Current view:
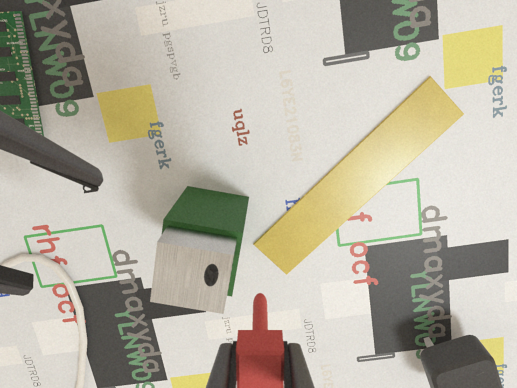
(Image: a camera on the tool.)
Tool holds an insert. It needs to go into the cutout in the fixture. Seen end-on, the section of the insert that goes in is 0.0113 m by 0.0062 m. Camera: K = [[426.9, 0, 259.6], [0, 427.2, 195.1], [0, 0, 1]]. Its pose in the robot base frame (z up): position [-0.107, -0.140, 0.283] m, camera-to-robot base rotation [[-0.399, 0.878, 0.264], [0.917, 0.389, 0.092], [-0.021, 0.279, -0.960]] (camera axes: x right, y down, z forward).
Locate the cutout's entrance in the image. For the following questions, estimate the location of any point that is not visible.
(211, 275)
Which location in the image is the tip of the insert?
(260, 304)
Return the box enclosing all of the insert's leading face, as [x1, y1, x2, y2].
[254, 293, 266, 314]
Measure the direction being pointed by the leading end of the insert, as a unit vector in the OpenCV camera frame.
[0.00, -0.27, 0.96]
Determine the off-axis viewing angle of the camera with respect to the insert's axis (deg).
30 degrees
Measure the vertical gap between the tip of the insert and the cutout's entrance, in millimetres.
15.4 mm
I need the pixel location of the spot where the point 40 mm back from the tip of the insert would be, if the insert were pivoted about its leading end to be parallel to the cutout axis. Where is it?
(257, 364)
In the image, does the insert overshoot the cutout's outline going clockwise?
No.
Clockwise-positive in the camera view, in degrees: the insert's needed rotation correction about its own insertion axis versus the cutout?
10°
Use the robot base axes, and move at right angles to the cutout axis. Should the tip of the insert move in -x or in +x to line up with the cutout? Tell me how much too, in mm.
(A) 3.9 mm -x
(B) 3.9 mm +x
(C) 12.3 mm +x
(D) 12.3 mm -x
B
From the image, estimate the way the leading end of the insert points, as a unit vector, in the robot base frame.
[0.02, -0.01, -1.00]
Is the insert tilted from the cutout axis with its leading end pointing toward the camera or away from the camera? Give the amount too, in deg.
Away, 1 degree
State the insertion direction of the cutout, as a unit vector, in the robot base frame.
[0.00, 0.00, -1.00]
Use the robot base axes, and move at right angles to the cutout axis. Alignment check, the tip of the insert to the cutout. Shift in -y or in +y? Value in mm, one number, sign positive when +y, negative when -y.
-23.5
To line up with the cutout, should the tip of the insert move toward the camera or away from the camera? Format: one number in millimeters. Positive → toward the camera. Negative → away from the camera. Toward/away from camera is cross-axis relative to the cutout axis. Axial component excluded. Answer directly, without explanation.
+2.1
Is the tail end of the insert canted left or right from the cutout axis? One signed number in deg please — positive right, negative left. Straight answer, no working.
+1
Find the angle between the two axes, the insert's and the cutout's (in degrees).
1 degree
